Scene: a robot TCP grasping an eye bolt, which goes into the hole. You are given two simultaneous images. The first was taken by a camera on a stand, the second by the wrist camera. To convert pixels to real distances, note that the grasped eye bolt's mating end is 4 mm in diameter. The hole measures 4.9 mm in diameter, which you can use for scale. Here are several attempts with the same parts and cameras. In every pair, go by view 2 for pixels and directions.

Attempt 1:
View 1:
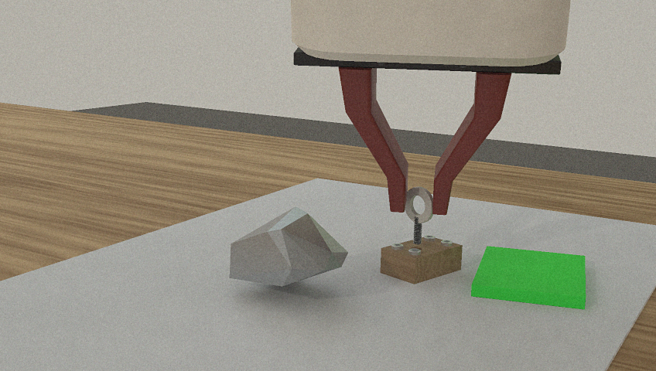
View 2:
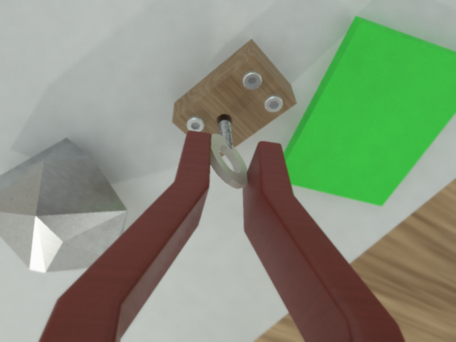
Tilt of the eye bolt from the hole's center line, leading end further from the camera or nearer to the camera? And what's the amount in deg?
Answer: 0 deg

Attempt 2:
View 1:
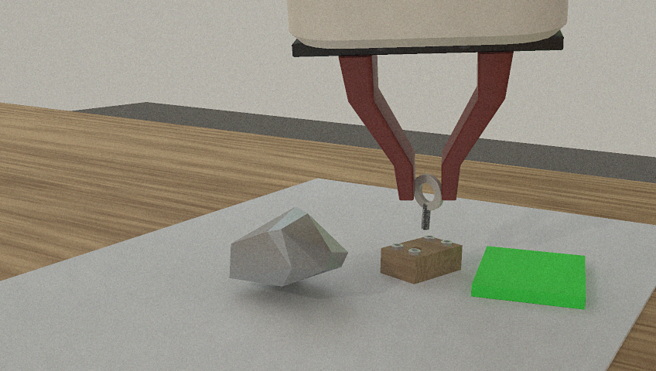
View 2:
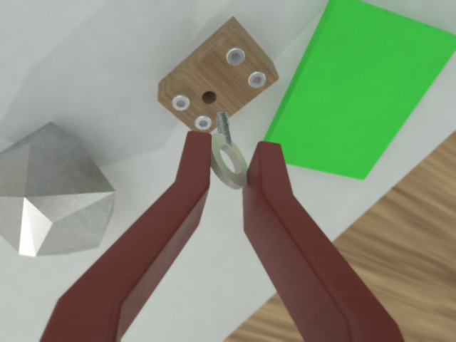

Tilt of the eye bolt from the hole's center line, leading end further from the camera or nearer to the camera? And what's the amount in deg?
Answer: Nearer, 11 deg
